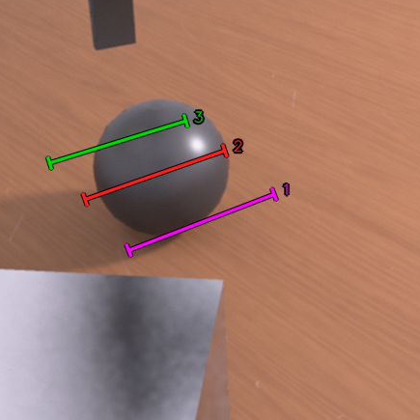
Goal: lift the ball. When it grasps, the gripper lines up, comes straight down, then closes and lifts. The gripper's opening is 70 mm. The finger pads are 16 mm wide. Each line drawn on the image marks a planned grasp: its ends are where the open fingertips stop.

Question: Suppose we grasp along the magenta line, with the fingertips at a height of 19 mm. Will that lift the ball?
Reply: No
